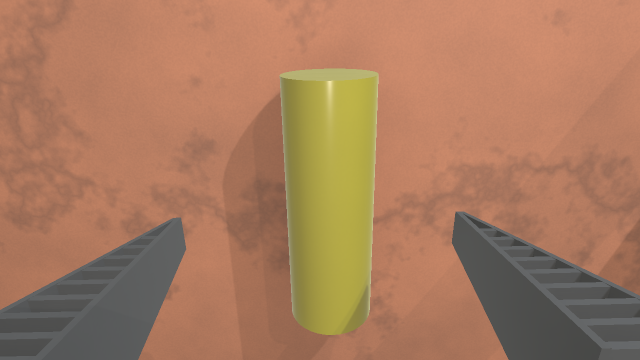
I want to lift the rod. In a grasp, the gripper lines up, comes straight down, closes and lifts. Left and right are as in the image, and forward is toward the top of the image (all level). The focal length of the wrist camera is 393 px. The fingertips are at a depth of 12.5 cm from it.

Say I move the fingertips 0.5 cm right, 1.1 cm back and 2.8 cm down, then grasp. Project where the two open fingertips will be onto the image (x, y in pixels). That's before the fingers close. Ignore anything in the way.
(220, 222) and (438, 217)

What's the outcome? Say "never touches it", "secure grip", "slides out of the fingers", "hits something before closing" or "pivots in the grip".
secure grip

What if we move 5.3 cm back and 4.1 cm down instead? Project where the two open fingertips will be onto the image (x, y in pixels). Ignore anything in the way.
(225, 290) and (410, 286)
